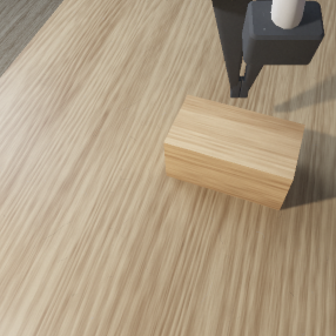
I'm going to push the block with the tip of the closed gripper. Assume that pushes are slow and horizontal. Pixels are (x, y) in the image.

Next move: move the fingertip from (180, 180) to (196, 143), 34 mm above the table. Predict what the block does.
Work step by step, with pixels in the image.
In the image, it goes mostly up.
The center of mass is at (232, 151). Projected to the push's height, it's at (234, 143).
The push's line passes left of the center of mass.
Pushing up, left of the center of mass, turns it clockwise.
Answer: It slides, and turns clockwise by about 20° (seen from above).
